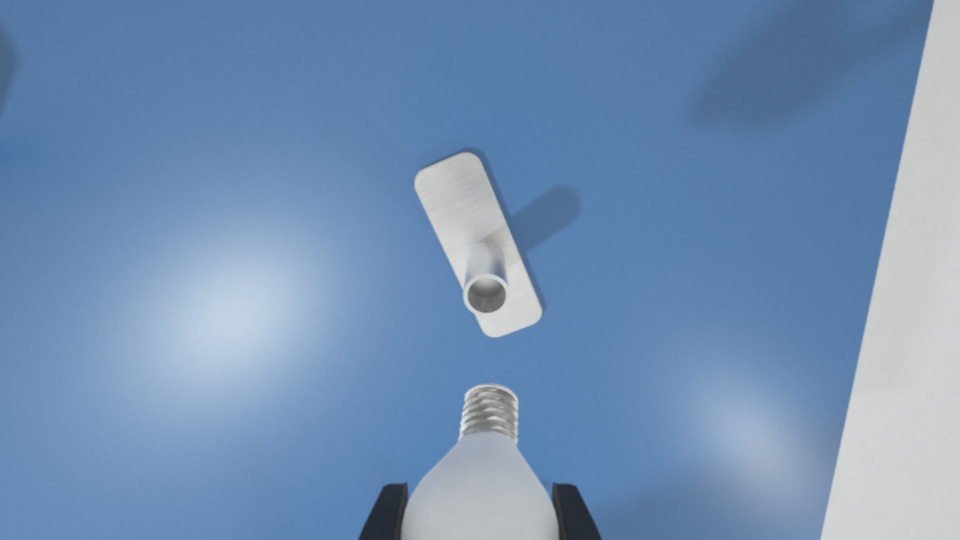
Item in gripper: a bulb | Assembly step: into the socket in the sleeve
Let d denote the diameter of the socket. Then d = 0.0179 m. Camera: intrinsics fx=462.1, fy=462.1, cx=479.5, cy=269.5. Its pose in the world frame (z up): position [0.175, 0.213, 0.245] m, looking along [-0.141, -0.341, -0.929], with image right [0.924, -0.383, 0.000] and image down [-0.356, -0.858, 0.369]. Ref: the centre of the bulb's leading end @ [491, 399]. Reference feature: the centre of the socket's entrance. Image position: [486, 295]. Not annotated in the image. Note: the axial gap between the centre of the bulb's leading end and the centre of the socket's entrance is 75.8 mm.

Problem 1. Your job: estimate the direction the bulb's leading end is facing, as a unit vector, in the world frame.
[0.20, 0.24, -0.95]
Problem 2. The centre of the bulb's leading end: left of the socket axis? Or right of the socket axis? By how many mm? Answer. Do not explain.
right, 0.4 mm
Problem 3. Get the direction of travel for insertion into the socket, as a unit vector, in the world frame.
[0.00, 0.00, -1.00]
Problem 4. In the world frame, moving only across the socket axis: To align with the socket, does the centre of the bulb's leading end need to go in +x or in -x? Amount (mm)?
-x, 0.4 mm
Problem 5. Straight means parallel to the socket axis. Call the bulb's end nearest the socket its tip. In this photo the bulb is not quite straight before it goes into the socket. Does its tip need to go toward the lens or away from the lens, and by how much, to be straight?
Away from the lens, 17°
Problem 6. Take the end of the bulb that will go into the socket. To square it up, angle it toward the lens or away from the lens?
Away from the lens
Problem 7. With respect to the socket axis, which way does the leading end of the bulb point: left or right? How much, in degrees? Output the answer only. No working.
right, 6°
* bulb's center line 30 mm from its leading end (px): [483, 496]
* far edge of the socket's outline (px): [487, 313]
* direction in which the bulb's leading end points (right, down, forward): [0.09, -0.63, 0.77]
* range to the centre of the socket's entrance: 21.4 cm
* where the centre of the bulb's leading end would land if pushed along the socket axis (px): [487, 295]
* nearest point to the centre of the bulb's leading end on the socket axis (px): [490, 398]
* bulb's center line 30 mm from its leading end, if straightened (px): [494, 474]
